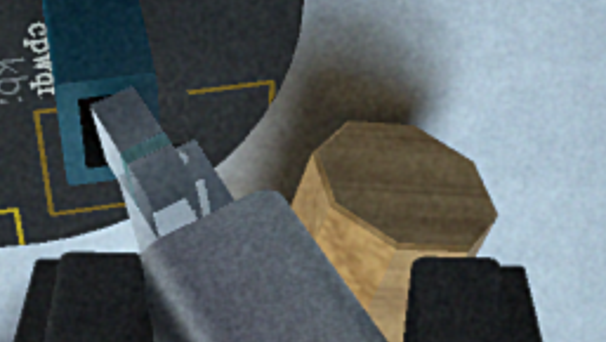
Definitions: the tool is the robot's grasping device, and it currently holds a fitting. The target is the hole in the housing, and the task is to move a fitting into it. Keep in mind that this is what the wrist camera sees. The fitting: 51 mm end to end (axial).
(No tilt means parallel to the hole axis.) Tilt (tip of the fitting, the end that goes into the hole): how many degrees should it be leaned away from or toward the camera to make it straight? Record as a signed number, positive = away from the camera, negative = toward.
4°
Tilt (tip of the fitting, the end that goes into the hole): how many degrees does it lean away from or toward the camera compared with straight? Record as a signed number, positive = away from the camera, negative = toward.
-4°
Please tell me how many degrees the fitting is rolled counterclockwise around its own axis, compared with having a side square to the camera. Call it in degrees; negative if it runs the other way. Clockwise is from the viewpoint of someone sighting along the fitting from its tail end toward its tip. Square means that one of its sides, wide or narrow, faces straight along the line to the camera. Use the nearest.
-11
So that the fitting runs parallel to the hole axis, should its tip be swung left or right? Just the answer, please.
right
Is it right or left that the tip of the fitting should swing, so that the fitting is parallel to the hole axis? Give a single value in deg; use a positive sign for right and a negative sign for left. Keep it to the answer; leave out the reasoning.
17
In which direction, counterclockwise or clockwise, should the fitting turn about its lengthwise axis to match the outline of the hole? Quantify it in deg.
clockwise, 8°
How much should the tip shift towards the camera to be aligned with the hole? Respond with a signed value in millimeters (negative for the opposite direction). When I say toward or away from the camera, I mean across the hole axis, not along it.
-2.3
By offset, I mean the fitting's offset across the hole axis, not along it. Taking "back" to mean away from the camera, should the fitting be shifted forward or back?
back
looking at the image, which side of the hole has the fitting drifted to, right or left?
right
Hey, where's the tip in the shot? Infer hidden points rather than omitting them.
(118, 122)
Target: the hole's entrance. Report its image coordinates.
(110, 131)
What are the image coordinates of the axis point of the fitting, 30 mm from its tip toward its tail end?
(238, 309)
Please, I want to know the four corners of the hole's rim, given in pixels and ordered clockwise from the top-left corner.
(77, 98), (136, 91), (141, 161), (86, 169)
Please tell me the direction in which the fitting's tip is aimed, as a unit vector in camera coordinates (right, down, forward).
[-0.46, -0.66, 0.59]
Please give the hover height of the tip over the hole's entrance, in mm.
1.3 mm
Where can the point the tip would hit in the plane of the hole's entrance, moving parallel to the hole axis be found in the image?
(117, 115)
